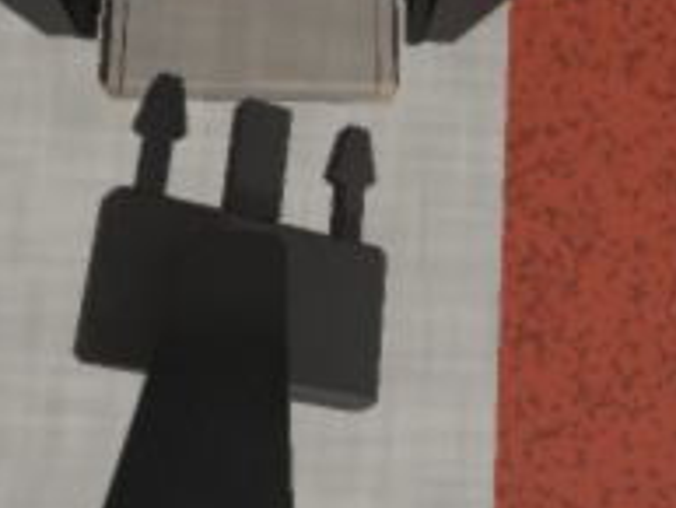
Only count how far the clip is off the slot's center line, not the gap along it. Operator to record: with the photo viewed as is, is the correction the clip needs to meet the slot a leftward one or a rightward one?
Leftward
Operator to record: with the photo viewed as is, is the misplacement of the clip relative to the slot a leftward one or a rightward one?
Rightward
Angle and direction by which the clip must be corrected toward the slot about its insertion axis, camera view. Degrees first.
24.9° counterclockwise
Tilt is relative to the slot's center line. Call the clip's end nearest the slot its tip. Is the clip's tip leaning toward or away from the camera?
It's leaning away from the camera.
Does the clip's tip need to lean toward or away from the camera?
It needs to lean toward the camera.
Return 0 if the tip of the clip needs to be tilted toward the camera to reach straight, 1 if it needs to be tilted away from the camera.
0
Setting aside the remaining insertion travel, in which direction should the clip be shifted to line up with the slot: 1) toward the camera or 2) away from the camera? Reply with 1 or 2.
2
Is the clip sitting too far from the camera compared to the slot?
No
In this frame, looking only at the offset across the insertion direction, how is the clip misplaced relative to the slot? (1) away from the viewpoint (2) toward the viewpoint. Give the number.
2
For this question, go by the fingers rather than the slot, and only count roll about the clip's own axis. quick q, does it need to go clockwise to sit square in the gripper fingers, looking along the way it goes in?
no
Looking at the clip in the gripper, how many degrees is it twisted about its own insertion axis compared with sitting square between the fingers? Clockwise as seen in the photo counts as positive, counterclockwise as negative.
24.9°
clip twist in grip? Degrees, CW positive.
+24.9°
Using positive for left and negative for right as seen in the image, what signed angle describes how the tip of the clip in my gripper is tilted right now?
-5.3°
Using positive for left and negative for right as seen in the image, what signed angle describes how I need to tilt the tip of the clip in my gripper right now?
5.3°
